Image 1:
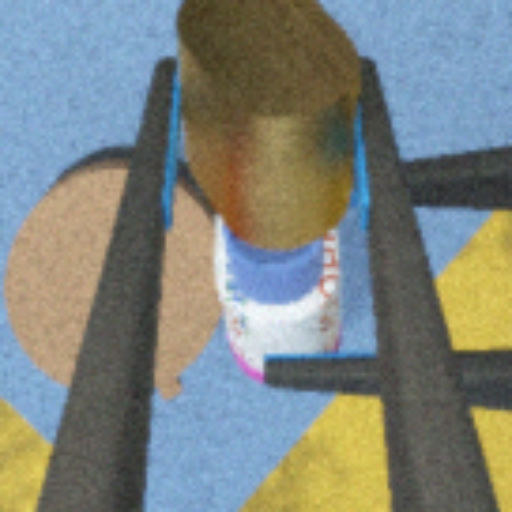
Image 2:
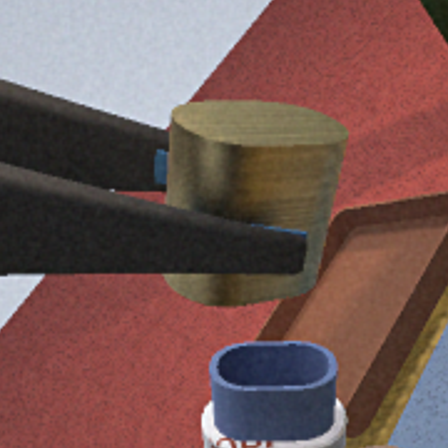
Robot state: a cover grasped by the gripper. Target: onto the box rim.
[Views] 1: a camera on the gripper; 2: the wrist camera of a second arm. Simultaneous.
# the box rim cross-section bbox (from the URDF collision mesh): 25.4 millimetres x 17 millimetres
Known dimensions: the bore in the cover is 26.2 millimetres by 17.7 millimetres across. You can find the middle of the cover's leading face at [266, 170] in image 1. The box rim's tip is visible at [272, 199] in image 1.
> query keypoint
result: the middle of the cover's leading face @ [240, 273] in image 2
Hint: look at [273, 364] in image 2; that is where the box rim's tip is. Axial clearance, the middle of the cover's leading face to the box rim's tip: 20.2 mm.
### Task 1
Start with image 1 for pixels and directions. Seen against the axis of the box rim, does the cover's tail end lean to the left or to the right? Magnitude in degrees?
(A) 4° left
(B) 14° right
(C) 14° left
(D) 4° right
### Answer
D
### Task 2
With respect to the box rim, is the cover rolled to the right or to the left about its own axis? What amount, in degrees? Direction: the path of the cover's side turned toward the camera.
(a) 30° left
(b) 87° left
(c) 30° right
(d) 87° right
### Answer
c
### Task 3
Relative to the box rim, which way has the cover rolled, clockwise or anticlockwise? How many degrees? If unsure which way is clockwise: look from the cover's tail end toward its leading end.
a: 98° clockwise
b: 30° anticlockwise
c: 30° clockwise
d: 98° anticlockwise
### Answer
b
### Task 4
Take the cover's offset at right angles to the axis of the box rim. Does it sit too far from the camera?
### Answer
No.
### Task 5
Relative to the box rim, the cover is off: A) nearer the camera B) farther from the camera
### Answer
A
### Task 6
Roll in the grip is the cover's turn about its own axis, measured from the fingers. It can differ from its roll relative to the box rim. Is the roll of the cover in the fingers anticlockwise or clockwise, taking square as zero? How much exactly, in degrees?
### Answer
anticlockwise, 30°
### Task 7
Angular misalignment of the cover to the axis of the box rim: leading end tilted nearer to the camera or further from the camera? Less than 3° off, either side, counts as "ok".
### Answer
nearer
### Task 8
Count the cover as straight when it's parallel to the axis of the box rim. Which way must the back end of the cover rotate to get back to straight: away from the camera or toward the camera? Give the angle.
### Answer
Toward the camera, 9°
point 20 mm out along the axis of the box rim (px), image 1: [265, 138]
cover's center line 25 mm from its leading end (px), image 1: [265, 51]
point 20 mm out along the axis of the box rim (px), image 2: [271, 273]
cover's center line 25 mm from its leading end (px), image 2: [260, 137]
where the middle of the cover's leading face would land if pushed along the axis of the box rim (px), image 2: [245, 365]
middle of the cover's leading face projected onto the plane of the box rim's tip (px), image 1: [273, 230]
